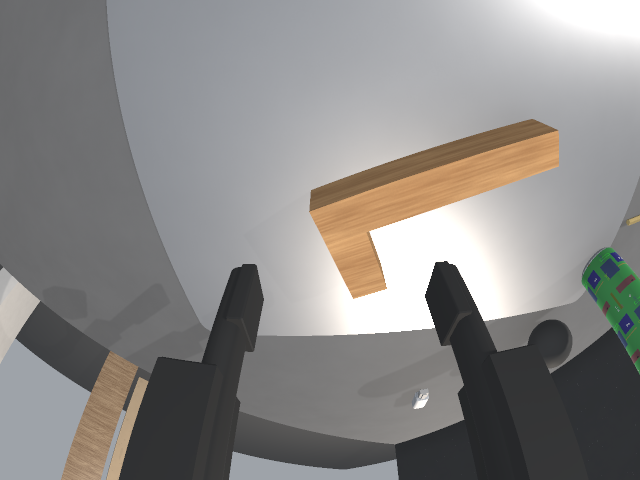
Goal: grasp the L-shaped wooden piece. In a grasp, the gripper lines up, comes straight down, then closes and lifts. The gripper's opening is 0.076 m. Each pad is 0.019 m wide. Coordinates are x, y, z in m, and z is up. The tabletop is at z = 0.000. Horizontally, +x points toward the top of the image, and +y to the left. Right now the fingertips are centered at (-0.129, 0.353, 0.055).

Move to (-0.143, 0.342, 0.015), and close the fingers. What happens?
It's held firmly, and lifts cleanly.

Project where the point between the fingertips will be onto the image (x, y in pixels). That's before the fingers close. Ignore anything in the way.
(359, 251)

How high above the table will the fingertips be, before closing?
0.015 m

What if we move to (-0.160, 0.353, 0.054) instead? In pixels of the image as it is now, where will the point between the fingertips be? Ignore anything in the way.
(342, 323)

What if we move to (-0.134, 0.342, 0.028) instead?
(364, 253)

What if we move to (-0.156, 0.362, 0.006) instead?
(325, 258)

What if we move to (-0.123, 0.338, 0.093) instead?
(399, 348)

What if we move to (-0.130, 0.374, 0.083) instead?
(296, 336)

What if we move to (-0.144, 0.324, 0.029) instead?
(394, 268)

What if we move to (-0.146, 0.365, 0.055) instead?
(318, 307)
